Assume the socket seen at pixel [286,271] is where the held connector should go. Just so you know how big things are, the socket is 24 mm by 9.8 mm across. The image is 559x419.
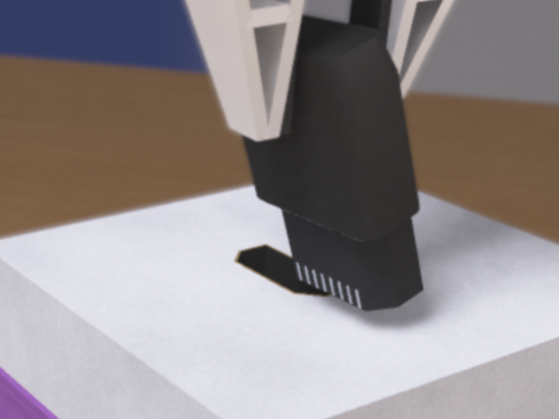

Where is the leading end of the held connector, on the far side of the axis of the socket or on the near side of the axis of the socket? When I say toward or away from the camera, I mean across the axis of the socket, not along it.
near side
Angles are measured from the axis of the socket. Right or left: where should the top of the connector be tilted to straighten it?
right
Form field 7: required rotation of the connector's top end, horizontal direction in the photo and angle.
Right, 14°
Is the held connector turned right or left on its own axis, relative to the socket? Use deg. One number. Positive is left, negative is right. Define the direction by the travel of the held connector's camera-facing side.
-1
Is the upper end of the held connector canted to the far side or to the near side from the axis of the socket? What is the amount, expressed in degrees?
near side, 11 degrees
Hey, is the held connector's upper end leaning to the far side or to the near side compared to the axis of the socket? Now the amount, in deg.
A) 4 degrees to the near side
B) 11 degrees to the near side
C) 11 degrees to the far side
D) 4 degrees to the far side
B
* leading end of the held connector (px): [351, 282]
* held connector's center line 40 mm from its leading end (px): [306, 61]
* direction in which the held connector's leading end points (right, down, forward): [0.26, 0.83, 0.49]
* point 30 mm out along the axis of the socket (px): [296, 109]
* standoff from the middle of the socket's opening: 5.1 mm
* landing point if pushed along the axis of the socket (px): [348, 310]
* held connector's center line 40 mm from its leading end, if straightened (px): [371, 41]
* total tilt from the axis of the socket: 18 degrees
